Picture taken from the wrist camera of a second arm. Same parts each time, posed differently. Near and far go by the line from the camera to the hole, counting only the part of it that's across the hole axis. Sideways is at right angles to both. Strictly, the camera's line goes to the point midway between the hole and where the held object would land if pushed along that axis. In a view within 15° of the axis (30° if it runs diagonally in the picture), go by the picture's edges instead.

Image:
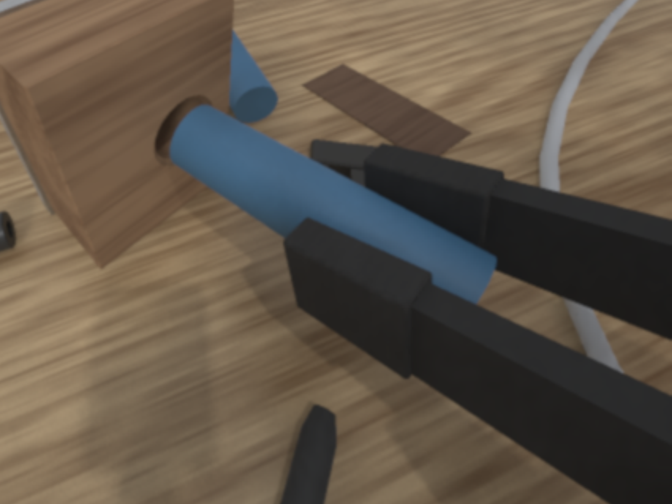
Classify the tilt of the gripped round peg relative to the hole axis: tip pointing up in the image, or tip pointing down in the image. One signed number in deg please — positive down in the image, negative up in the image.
+4
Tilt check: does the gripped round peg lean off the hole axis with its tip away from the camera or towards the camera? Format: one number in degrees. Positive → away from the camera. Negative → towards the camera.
-3
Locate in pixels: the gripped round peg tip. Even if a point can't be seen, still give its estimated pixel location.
(193, 135)

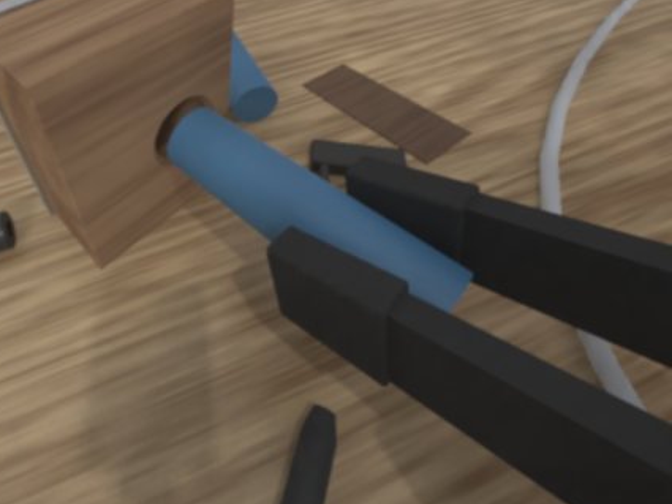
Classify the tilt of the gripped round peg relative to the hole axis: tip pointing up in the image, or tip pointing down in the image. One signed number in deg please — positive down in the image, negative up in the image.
0
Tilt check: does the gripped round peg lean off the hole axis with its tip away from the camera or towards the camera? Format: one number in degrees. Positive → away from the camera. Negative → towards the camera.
0
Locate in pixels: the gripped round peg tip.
(192, 136)

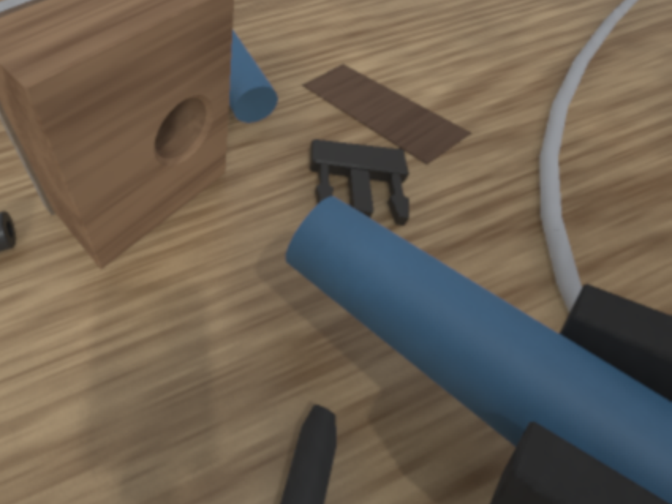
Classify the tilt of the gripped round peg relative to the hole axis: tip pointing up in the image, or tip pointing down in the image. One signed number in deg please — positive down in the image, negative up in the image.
+1
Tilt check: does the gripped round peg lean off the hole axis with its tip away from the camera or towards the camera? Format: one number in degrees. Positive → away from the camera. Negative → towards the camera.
+4
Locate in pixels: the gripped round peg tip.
(311, 230)

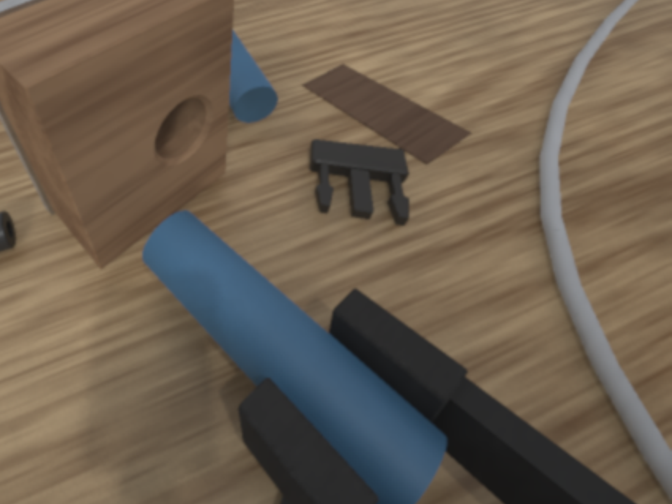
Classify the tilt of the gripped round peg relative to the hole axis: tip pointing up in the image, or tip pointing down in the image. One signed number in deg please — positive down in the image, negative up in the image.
0
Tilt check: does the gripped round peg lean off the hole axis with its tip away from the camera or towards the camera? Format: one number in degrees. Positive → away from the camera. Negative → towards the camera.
0
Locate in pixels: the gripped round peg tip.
(168, 238)

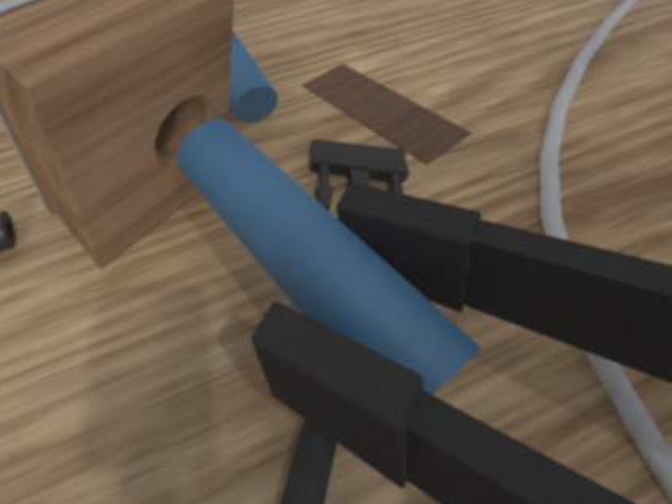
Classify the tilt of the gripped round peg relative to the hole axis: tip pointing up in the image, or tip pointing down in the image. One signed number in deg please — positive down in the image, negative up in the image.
-8
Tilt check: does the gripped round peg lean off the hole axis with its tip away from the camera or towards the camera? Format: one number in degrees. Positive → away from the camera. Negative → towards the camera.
+7
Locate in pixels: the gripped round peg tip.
(205, 147)
